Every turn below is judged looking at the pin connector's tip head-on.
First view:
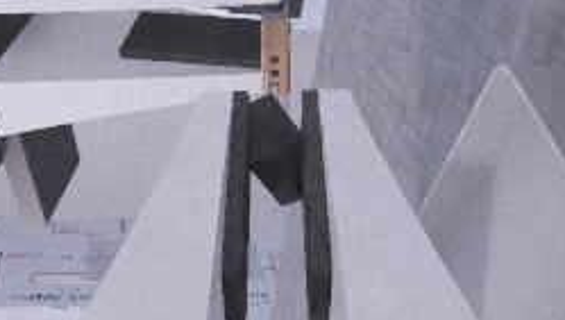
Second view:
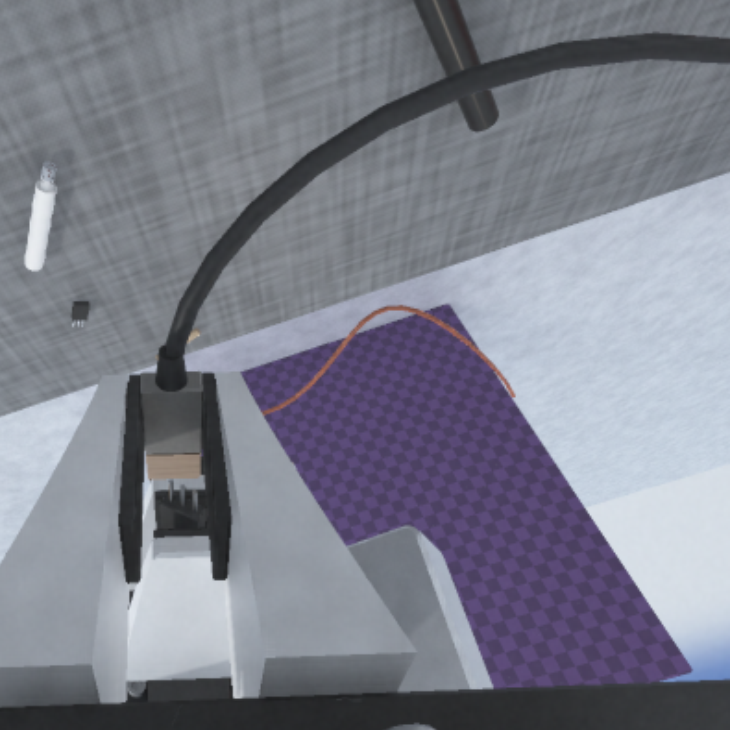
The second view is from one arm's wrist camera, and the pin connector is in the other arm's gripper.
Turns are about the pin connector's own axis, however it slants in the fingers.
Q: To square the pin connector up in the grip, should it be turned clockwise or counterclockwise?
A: counterclockwise
